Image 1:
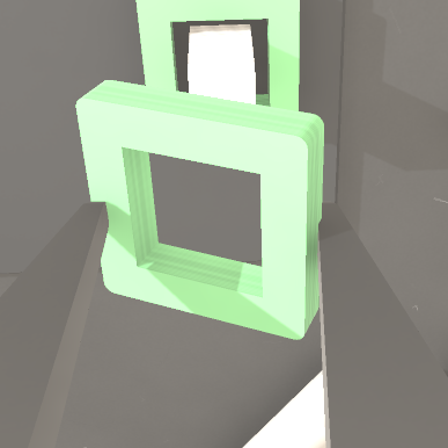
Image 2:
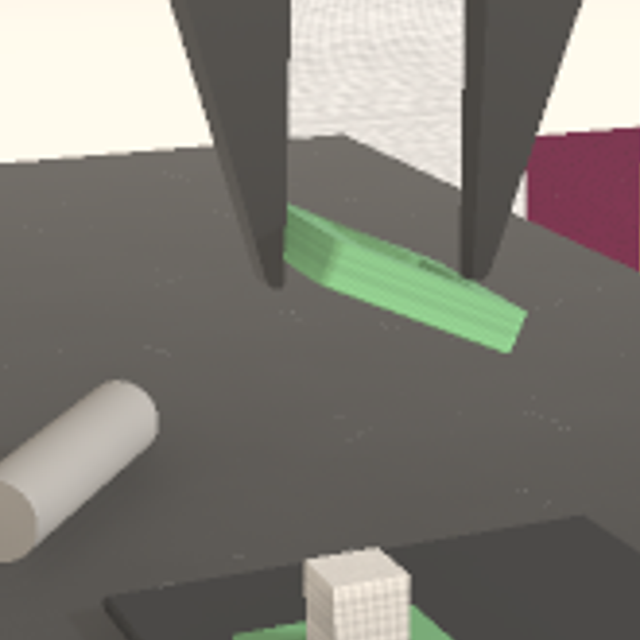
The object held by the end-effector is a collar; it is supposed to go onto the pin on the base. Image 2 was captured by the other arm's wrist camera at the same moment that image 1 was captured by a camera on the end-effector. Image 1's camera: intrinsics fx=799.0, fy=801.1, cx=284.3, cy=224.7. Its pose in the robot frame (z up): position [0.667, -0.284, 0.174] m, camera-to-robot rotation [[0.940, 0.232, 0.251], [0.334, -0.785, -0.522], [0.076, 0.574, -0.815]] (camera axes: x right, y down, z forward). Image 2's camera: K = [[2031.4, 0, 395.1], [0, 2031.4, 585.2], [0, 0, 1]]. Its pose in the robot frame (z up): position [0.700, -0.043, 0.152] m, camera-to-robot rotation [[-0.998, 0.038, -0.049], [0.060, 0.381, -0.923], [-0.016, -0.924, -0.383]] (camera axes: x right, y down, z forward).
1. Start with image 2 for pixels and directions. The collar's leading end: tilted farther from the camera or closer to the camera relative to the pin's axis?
Closer
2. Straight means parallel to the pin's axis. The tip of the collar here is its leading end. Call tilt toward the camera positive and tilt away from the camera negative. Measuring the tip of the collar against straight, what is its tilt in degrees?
+8.9°
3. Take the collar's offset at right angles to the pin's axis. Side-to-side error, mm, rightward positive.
4.0 mm
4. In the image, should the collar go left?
Yes
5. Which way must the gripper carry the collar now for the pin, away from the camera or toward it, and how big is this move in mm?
Away from the camera, 5.7 mm.
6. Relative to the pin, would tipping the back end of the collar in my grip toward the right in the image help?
No
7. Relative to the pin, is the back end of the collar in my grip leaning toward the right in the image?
Yes
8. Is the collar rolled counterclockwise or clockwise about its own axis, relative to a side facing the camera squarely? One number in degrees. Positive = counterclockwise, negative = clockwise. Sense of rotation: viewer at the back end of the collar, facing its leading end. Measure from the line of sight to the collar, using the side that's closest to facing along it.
+26.3
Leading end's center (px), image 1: (214, 200)
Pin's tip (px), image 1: (222, 98)
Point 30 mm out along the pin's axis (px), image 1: (225, 176)
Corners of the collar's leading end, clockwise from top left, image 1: (101, 77), (325, 114), (319, 313), (127, 266)
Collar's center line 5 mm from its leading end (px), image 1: (199, 217)
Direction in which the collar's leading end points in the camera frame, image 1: [0.36, -0.52, 0.77]
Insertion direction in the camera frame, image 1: [-0.08, -0.57, 0.82]
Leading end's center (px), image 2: (374, 293)
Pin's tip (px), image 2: (356, 567)
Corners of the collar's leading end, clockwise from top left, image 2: (242, 233), (422, 301), (512, 356), (319, 285)
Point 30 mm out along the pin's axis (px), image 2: (351, 392)
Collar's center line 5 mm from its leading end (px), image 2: (387, 263)
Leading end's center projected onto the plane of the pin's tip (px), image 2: (380, 579)
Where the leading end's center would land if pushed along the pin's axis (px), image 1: (213, 67)
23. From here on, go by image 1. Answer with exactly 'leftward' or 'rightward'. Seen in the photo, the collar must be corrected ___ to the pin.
rightward
